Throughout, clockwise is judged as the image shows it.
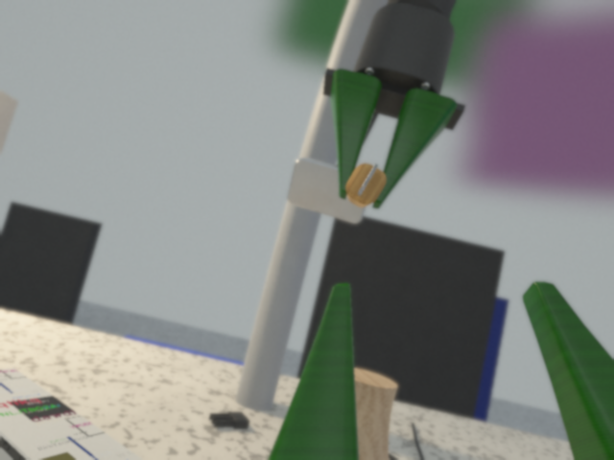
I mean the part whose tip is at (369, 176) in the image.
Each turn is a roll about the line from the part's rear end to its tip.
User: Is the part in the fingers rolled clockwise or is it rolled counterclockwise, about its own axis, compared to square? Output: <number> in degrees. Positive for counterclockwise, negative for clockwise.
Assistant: -13
